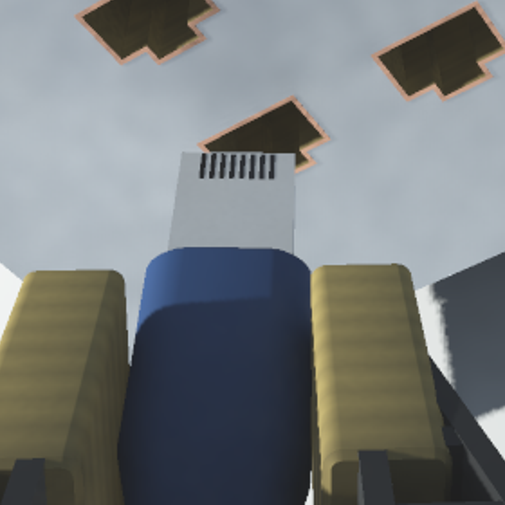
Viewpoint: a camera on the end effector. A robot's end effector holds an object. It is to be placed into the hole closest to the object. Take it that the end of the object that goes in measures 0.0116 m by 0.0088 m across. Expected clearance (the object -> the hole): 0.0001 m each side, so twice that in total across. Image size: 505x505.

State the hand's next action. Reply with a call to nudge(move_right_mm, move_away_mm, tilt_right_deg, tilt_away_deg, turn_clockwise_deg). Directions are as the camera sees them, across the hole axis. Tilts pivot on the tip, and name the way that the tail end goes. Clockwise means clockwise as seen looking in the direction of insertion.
nudge(2.6, 3.5, 2, 0, -33)
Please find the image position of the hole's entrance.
(263, 141)
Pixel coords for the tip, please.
(239, 174)
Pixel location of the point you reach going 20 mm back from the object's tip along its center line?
(226, 334)
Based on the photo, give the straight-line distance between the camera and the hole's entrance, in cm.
12.8 cm
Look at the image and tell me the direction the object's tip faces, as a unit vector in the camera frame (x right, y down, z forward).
[0.01, -0.56, 0.83]
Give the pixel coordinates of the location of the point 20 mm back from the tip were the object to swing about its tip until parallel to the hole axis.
(235, 333)
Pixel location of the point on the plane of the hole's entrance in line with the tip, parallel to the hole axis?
(241, 117)
